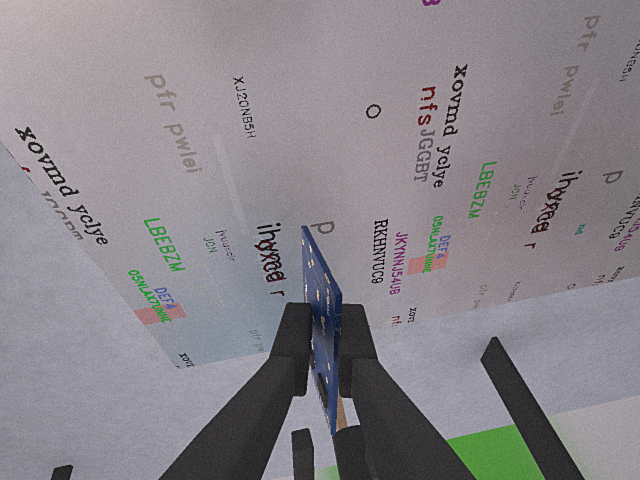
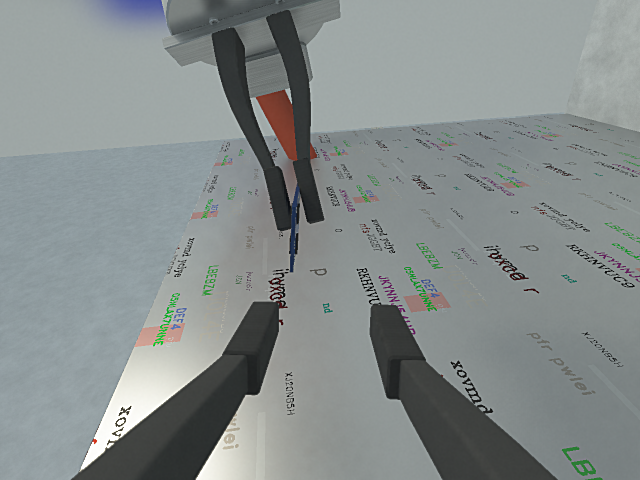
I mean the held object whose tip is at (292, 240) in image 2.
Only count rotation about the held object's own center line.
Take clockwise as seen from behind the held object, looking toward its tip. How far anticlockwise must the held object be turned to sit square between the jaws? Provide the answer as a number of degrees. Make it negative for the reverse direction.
-19
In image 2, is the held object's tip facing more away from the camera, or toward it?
toward
